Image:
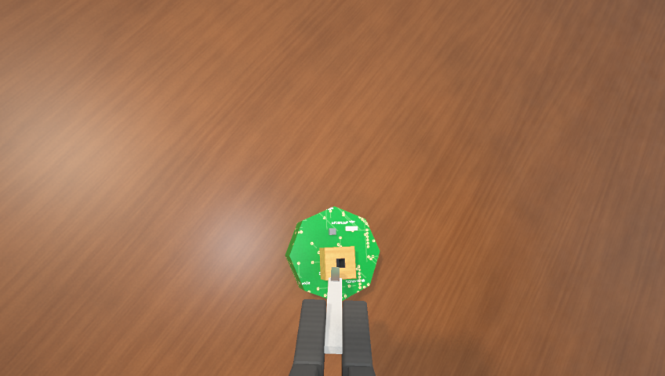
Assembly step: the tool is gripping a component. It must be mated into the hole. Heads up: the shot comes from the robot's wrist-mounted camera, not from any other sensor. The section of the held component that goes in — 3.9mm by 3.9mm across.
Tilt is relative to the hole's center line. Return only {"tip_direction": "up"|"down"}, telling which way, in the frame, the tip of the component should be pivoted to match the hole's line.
{"tip_direction": "down"}
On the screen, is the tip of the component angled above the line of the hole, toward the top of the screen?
Yes
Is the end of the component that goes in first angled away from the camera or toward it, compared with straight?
away
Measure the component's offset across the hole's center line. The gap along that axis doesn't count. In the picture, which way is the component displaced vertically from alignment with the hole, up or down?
Down
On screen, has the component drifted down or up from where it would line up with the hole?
Down
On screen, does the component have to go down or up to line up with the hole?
Up
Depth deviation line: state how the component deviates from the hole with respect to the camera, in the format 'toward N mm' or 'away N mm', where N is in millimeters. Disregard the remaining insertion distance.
toward 6.3 mm
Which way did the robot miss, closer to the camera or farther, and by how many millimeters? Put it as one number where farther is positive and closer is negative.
-6.3 mm
